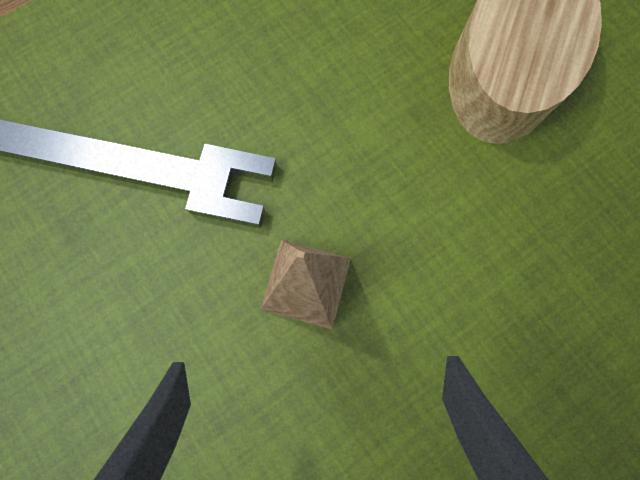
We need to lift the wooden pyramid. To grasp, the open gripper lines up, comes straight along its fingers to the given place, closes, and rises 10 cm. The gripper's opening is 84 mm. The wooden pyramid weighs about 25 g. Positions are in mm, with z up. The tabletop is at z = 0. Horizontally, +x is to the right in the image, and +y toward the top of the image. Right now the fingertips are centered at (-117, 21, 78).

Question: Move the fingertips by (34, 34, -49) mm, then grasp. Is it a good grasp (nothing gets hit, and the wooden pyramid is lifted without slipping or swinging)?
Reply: No

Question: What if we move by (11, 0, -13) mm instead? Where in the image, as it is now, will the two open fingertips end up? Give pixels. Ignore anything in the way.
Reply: (230, 380) and (465, 375)
